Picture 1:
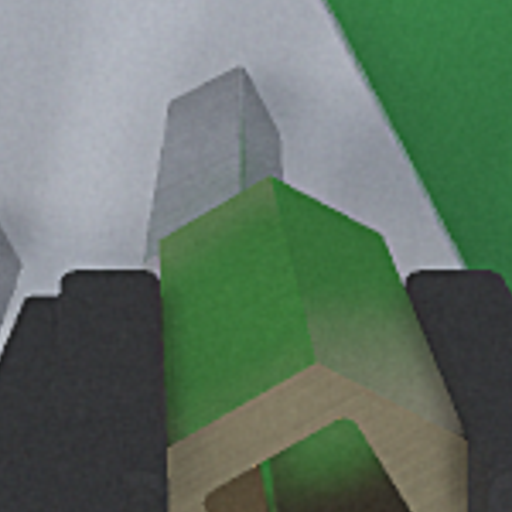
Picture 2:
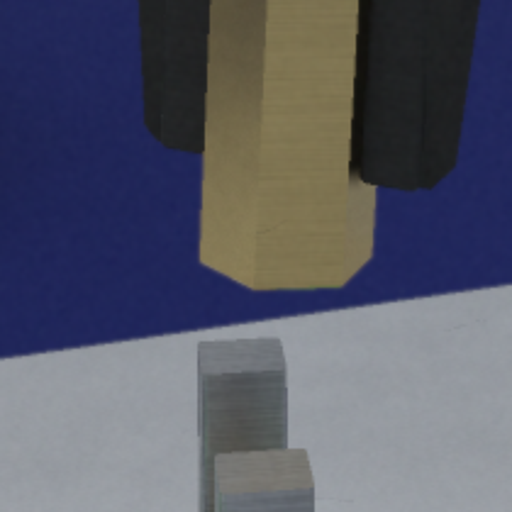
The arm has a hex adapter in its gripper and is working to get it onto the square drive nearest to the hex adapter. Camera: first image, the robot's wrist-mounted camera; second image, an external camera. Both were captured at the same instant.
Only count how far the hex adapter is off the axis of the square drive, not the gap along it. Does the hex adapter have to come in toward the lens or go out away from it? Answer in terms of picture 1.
out

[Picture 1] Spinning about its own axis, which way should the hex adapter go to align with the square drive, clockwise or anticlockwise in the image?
It should go clockwise.

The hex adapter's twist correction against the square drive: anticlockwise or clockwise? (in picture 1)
The twist correction is clockwise.
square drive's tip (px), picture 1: (216, 288)
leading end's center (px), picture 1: (271, 297)
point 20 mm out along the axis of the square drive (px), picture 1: (212, 374)
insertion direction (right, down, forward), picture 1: [0.05, -0.24, 0.97]
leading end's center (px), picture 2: (286, 260)
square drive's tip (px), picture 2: (241, 355)
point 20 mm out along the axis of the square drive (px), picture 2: (240, 189)
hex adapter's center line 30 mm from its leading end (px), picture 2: (299, 7)
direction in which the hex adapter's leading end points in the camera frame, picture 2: [-0.09, 0.96, 0.27]
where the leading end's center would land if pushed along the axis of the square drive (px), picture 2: (286, 350)
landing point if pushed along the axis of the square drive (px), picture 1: (269, 254)
